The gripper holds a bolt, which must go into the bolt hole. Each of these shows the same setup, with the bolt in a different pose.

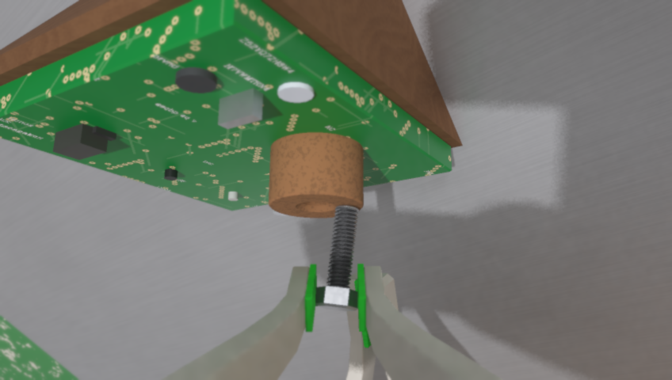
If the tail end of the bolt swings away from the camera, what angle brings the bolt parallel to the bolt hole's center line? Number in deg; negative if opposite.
-1

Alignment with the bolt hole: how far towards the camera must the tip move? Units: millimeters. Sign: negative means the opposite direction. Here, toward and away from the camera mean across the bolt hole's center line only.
-1

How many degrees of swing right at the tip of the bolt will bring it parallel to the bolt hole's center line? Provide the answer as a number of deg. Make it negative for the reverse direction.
-6

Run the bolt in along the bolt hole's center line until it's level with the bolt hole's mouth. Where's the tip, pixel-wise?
(347, 206)

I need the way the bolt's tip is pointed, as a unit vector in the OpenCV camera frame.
[0.12, -0.95, 0.28]

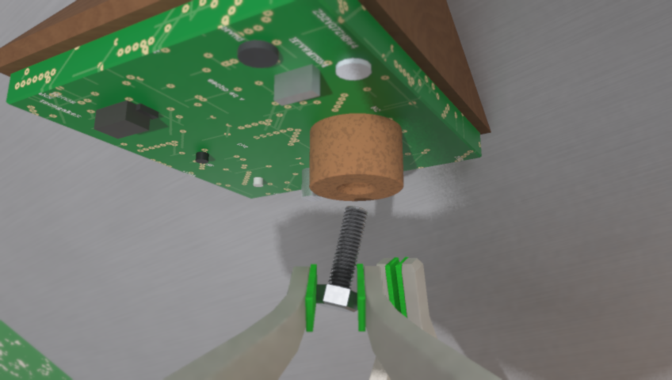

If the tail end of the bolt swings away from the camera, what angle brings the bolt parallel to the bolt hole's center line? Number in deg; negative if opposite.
0

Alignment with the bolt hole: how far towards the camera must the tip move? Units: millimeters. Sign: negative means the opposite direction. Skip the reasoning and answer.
0

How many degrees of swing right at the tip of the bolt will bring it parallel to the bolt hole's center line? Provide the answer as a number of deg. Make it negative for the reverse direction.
-13

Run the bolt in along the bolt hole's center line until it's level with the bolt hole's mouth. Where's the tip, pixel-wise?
(356, 189)

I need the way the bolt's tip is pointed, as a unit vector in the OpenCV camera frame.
[0.22, -0.94, 0.27]

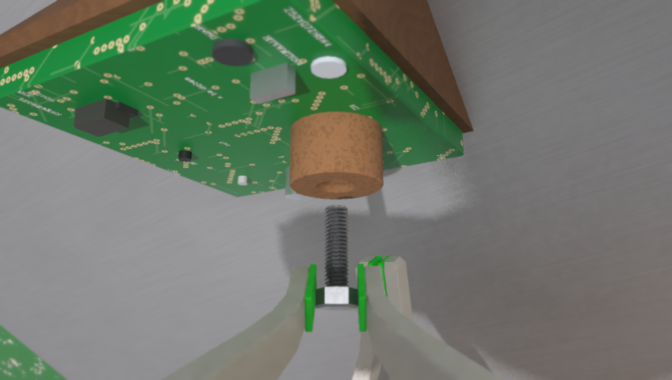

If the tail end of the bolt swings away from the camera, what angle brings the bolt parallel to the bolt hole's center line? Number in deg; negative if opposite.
0

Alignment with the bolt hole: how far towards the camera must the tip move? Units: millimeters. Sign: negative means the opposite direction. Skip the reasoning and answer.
0

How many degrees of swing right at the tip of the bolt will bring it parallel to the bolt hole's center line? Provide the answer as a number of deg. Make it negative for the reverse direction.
0

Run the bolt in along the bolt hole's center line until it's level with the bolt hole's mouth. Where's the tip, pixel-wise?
(336, 186)

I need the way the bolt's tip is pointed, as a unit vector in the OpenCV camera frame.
[0.00, -0.96, 0.29]

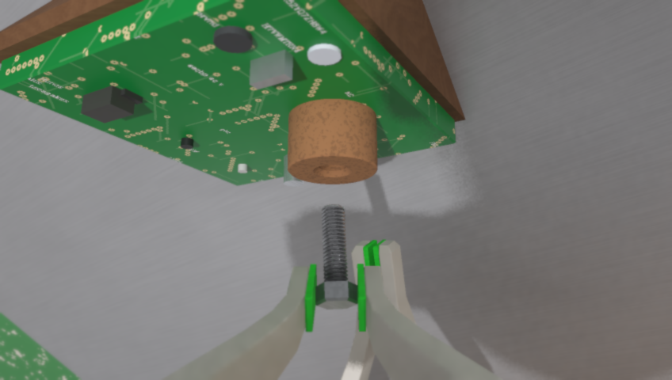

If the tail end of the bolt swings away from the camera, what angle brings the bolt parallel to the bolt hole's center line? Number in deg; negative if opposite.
+7

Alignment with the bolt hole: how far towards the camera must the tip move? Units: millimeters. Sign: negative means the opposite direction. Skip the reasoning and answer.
-3

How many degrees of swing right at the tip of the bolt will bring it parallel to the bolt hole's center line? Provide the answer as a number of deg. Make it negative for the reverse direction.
+2

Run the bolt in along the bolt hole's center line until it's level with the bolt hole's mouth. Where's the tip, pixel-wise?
(333, 167)

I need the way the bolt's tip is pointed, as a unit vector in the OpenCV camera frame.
[-0.04, -0.91, 0.41]

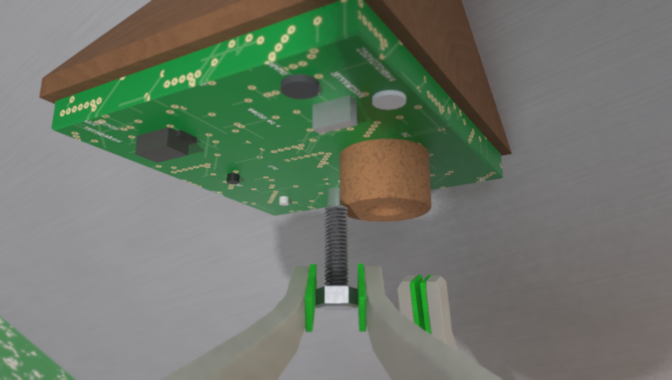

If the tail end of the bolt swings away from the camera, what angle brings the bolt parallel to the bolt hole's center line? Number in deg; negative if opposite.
0

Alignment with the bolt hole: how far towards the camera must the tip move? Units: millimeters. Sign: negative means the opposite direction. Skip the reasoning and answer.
-7

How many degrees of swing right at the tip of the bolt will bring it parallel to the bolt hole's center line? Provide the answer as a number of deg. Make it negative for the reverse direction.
0

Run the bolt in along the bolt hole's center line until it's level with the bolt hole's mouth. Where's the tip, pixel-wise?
(336, 203)

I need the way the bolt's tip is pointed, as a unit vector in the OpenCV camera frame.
[-0.01, -0.95, 0.31]

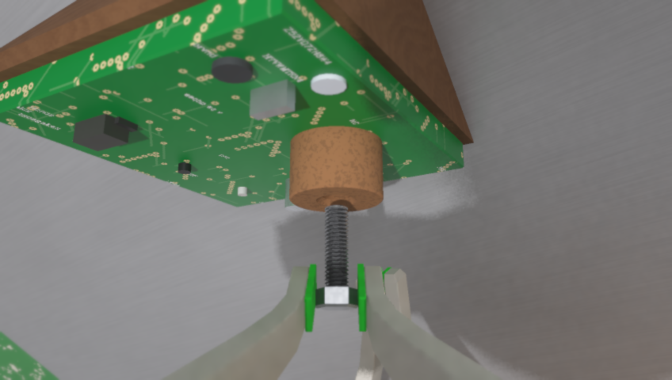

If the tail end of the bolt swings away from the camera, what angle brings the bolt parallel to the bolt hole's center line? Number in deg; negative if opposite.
0

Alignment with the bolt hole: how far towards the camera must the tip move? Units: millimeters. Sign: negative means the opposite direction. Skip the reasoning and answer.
-1

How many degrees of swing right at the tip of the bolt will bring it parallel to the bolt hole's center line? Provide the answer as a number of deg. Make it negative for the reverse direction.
0

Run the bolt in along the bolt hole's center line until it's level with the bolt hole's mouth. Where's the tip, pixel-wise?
(336, 199)

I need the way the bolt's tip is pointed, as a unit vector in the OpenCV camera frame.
[0.00, -0.96, 0.29]

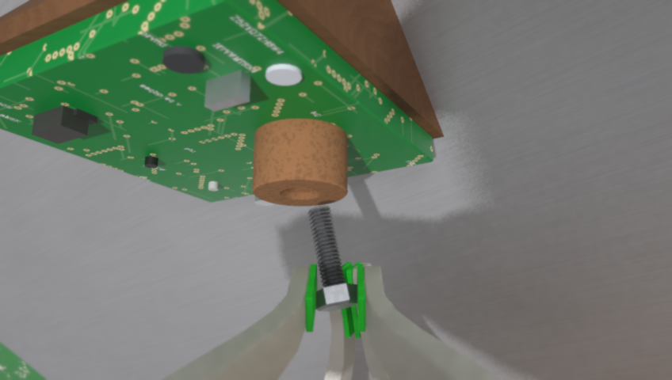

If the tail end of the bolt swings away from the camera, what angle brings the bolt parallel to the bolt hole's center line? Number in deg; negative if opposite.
+2

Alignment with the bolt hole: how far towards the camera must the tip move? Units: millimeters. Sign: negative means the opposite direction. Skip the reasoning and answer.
+1

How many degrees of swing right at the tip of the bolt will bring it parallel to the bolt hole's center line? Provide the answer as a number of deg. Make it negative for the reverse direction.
+11

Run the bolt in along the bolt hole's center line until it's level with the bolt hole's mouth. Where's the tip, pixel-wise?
(318, 195)

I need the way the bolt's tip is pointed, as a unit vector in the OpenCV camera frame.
[-0.20, -0.93, 0.31]

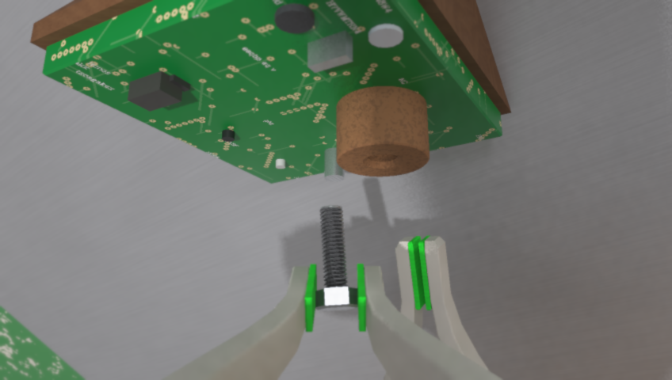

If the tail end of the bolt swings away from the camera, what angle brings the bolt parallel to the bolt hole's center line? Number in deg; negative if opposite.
-3

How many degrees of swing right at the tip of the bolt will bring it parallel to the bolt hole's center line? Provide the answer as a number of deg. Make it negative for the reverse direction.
+3

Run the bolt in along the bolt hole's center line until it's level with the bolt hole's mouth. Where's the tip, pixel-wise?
(331, 161)

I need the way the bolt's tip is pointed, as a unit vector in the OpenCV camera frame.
[-0.06, -0.96, 0.28]
